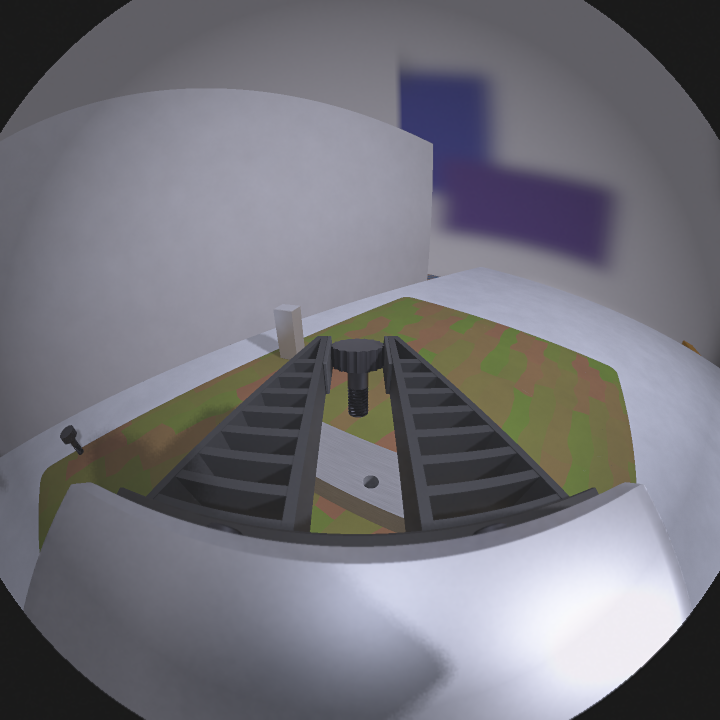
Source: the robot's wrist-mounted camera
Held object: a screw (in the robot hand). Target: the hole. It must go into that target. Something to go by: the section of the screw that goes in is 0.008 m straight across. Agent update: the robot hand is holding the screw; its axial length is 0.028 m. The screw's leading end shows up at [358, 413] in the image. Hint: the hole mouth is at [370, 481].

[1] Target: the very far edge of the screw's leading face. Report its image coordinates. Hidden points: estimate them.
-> [358, 408]
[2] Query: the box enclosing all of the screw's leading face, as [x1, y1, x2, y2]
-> [348, 408, 367, 417]
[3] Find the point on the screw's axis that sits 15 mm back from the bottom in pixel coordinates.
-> [357, 377]
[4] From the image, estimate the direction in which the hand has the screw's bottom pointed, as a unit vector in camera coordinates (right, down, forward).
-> [0.01, 0.96, 0.29]
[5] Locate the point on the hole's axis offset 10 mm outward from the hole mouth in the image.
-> [371, 472]
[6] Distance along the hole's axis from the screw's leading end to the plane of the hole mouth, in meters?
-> 0.056 m
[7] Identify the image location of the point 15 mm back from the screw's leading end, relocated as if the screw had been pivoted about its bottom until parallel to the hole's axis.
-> [358, 382]
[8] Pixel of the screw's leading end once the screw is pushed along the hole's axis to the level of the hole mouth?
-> [358, 487]
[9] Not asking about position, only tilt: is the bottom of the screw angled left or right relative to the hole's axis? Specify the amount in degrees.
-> 1° right
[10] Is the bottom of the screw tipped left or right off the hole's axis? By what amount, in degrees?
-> 1° right
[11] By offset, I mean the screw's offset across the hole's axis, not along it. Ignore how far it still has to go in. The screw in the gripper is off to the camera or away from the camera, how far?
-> To the camera, 4 mm.
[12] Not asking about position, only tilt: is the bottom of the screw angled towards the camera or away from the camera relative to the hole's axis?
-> Towards
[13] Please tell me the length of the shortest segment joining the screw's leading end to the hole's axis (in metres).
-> 0.008
